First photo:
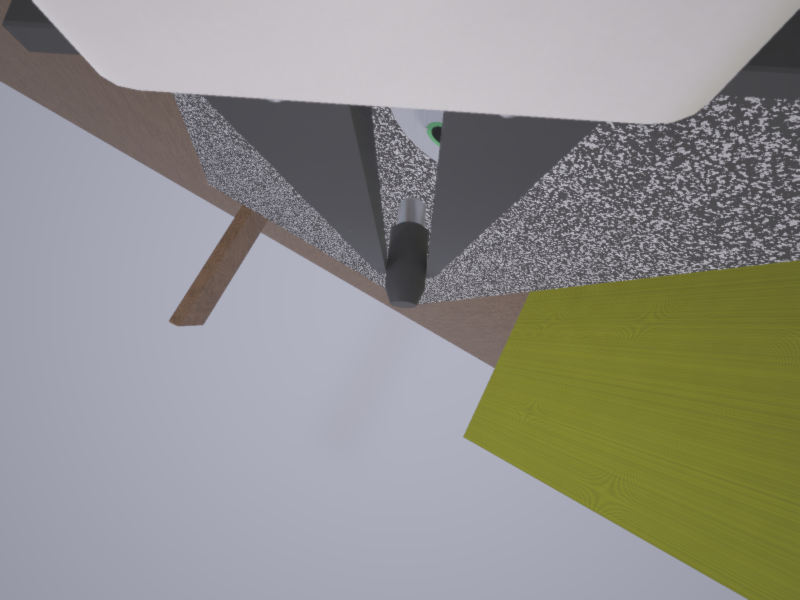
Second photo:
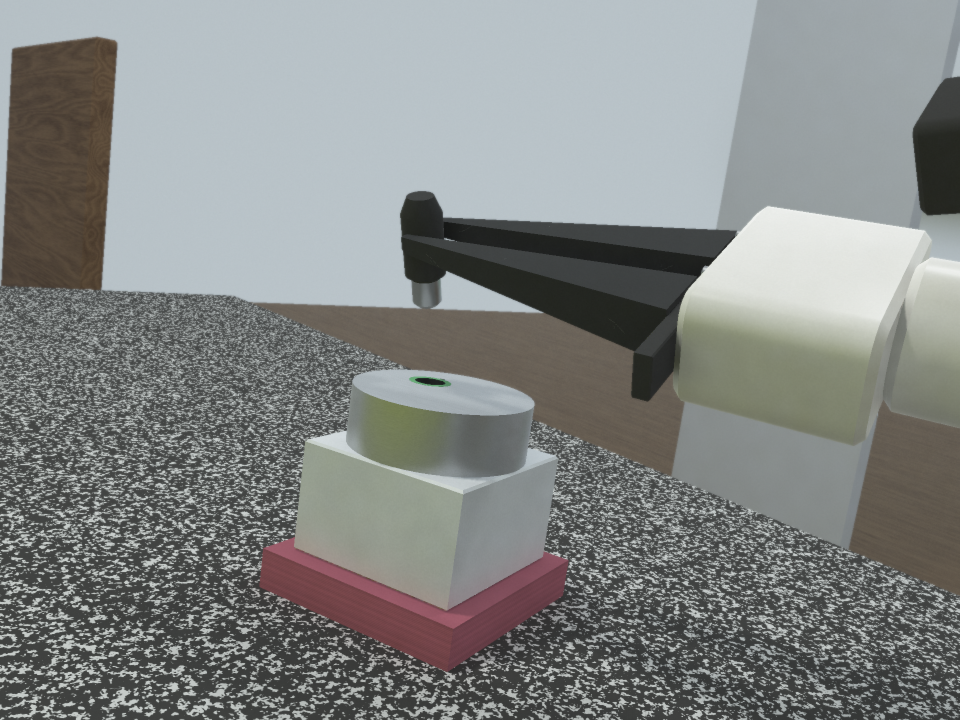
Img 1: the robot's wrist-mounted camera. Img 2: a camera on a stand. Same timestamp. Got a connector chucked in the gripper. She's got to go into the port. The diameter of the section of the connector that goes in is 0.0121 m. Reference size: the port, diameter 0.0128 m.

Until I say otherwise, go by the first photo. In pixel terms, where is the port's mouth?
(444, 136)
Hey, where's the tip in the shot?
(413, 202)
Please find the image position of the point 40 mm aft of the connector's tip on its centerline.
(404, 288)
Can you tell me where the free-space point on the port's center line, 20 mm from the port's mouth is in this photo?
(424, 173)
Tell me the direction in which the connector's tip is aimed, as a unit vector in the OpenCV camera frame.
[0.10, -0.96, 0.25]
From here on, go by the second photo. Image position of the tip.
(427, 304)
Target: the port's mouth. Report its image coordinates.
(430, 381)
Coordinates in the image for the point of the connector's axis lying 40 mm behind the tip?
(421, 212)
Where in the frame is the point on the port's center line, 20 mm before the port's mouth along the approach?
(436, 334)
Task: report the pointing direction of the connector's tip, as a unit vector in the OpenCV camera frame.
[0.03, 0.87, 0.50]
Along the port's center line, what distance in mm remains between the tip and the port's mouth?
31.7 mm
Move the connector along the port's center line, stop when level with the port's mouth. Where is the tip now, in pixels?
(418, 378)
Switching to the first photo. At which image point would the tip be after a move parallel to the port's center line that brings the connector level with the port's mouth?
(444, 144)
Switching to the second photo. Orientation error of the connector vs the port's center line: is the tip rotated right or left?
right
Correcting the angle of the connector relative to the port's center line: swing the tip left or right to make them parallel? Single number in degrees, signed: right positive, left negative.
-10
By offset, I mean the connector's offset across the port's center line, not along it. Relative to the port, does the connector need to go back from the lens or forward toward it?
Forward toward the lens, 2.6 mm.
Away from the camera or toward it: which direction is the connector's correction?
Toward the camera.
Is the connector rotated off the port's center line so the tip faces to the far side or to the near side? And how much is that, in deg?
far side, 20°
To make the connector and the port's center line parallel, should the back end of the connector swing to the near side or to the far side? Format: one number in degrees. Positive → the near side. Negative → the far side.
-20
